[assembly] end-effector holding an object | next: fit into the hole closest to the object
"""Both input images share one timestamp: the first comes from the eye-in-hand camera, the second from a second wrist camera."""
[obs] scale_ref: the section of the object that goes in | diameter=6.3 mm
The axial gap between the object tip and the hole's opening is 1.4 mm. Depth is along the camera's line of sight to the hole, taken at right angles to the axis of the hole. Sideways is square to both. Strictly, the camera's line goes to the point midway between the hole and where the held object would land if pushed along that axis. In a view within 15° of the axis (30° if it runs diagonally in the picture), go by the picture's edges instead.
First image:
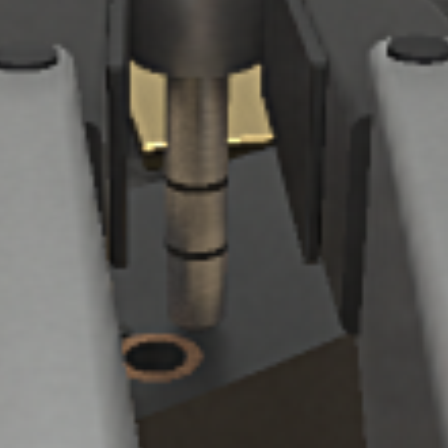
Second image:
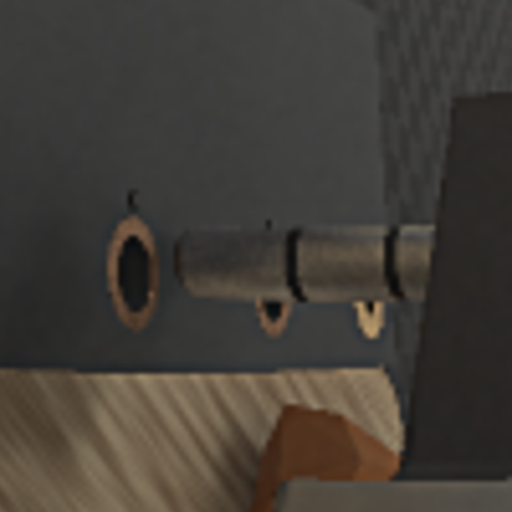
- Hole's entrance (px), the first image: [155, 356]
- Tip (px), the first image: [196, 321]
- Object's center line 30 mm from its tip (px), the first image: [196, 55]
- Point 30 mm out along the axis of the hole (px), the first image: [153, 86]
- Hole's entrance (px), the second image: [134, 273]
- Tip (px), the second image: [184, 260]
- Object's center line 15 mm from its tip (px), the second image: [375, 264]
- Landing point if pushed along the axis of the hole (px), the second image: [166, 260]
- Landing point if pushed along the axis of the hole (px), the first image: [196, 332]

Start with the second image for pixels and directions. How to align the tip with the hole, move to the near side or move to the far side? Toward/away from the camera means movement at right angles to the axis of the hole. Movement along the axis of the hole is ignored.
Near side

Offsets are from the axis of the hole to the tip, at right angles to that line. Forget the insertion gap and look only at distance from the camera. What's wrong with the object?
Too far from the camera.

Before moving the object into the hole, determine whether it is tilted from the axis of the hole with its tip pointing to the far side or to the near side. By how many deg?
0°
